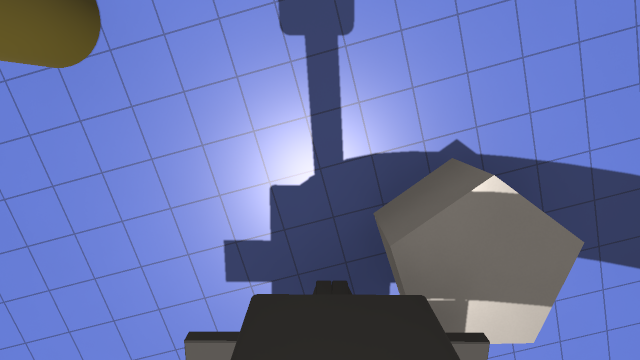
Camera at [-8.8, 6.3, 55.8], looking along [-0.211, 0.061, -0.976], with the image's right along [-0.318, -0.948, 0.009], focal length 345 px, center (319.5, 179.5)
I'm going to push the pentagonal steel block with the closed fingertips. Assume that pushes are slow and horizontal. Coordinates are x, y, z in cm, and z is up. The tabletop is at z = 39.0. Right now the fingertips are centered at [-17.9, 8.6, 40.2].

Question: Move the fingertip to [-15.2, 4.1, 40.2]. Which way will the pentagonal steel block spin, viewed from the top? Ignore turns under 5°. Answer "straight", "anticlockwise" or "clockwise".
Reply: clockwise
